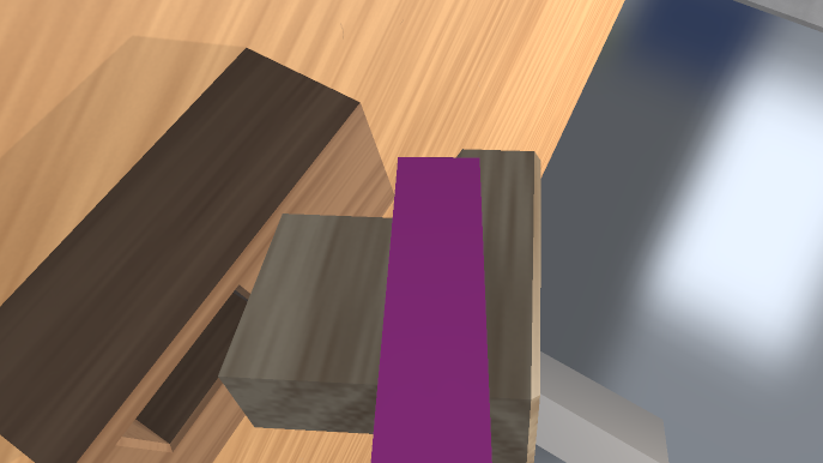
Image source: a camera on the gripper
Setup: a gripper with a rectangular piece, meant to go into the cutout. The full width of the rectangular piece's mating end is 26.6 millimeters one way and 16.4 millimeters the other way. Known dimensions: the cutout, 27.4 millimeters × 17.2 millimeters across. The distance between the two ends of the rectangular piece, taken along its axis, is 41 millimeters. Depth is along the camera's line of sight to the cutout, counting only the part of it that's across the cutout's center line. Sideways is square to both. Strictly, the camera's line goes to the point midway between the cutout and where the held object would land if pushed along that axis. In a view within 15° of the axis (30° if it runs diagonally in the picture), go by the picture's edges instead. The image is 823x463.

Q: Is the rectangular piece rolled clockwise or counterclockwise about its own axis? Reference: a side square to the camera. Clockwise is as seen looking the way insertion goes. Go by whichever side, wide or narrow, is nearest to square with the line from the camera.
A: Clockwise
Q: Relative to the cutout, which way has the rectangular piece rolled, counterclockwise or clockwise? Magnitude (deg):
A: 16° clockwise
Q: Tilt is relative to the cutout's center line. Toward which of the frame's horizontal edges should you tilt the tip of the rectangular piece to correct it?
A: Toward the top edge
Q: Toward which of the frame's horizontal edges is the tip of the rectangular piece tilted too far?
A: Toward the bottom edge
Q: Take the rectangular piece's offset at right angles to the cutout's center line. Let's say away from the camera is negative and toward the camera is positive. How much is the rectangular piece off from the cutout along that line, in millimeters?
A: +23.3 mm
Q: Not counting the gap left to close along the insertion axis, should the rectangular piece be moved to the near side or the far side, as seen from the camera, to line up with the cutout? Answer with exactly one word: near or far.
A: far
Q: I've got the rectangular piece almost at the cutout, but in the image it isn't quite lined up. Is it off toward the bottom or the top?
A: top
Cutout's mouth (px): (205,370)
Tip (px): (269,315)
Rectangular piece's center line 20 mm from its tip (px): (399,322)
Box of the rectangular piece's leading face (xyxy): [217, 213, 305, 427]
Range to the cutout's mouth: 13.0 cm
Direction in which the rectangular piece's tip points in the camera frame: [-1.00, -0.03, 0.05]
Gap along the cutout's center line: 14.5 mm
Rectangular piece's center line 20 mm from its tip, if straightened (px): (377,383)
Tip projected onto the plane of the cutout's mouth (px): (197,271)
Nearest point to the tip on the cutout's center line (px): (267,411)
